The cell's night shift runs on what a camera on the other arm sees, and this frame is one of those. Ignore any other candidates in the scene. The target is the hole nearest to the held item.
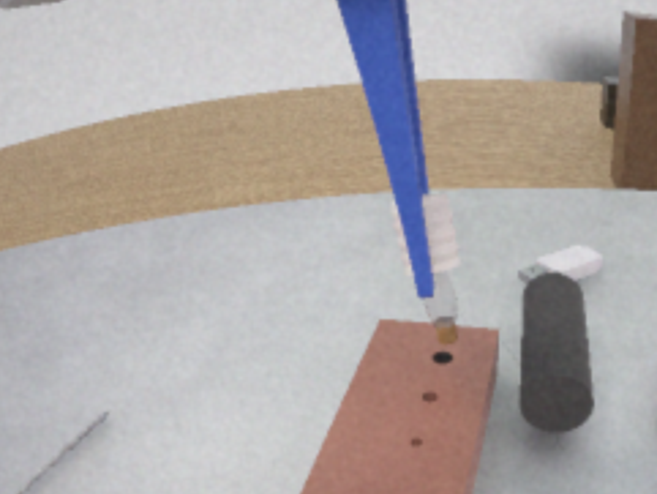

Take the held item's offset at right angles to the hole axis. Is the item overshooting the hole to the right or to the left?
right
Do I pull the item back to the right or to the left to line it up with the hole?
left
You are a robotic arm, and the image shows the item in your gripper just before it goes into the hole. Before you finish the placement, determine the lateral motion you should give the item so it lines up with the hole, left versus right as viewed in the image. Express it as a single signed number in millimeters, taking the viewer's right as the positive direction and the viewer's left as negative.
-2.1 mm
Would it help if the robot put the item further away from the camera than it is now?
Yes
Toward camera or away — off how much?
3.4 mm toward the camera.
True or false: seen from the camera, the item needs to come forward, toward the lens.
False
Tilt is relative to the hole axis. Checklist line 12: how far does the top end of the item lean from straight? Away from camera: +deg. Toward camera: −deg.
19.0°
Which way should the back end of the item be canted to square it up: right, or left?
It should be canted right.
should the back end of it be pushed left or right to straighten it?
right
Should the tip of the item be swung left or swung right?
It should be swung left.
